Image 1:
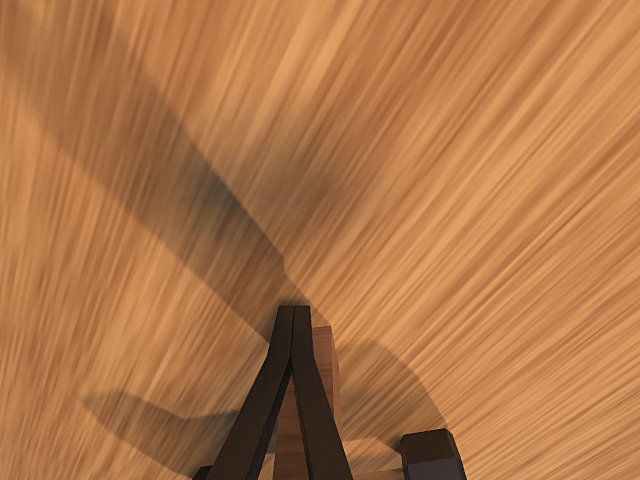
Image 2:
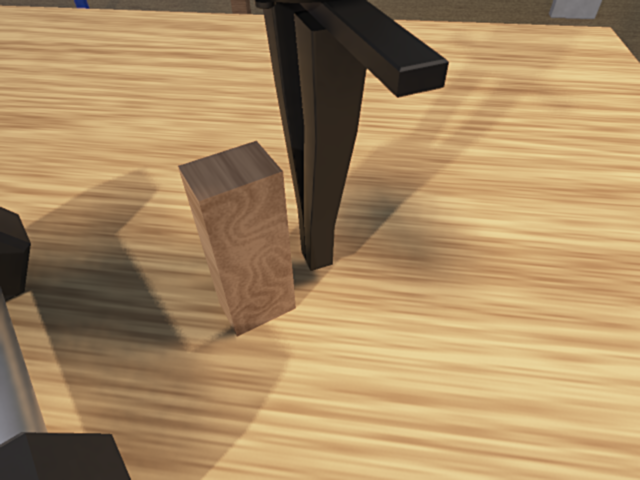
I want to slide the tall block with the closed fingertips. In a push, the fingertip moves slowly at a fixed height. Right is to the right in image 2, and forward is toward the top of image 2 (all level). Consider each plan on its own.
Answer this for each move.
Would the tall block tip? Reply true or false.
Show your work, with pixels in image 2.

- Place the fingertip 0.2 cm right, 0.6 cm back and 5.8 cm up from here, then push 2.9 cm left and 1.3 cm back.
Center of mass: (245, 248)
Path: (319, 166) to (237, 189)
The push is 6.9 cm up, and the edge of the base is 1.5 cm past the center of mass.
Tipping takes table friction over about 0.2, and most tables have more.
Answer: true

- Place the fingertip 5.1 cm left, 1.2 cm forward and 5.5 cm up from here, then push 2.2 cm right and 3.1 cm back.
Center of mass: (245, 248)
Path: (187, 146) to (230, 195)
The push is 6.6 cm up, and the edge of the base is 1.1 cm past the center of mass.
Tipping takes table friction over about 0.2, and most tables have more.
Answer: true
